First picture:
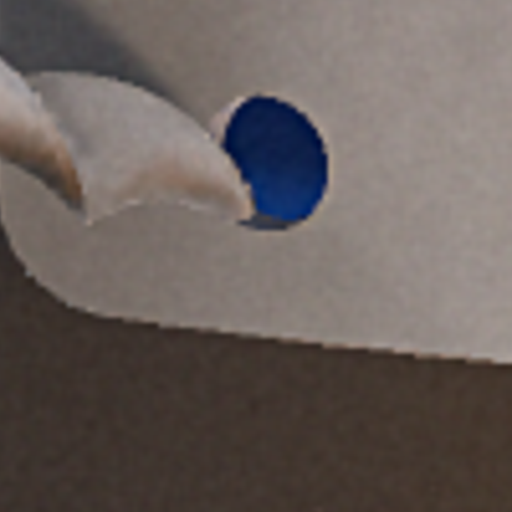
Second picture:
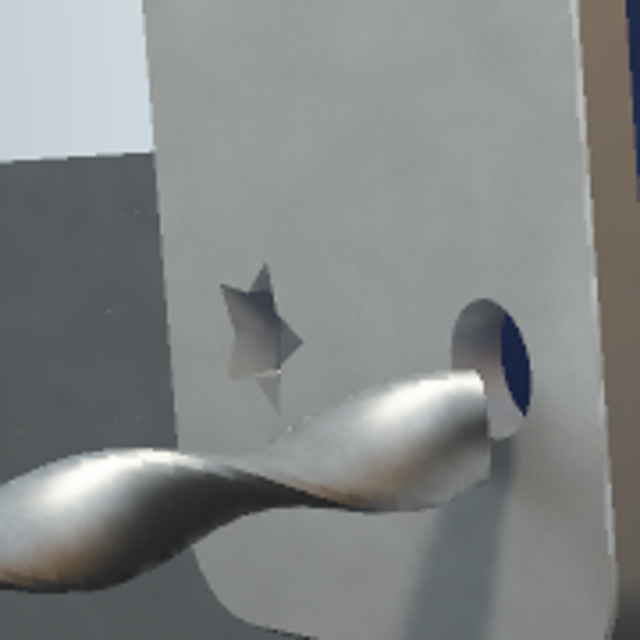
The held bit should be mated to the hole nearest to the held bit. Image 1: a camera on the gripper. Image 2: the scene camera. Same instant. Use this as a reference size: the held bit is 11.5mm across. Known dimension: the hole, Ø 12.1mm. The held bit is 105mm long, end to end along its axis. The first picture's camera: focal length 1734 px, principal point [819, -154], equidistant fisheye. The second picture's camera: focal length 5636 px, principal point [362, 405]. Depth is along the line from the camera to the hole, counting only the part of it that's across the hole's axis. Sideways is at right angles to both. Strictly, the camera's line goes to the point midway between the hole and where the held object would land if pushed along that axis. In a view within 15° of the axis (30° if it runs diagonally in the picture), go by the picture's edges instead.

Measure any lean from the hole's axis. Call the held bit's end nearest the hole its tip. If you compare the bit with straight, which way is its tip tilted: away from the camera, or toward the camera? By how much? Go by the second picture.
Toward the camera, 17.7 degrees

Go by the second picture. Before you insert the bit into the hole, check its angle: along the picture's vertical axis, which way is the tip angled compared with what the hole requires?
Up

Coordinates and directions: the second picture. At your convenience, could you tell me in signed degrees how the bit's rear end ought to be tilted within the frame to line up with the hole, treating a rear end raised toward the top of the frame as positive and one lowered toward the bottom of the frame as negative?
+3.6°

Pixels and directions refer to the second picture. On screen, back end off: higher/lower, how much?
Lower, 3.6°

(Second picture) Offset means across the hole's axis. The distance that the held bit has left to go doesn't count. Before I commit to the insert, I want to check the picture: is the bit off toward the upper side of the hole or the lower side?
It's off toward the lower side in the picture.
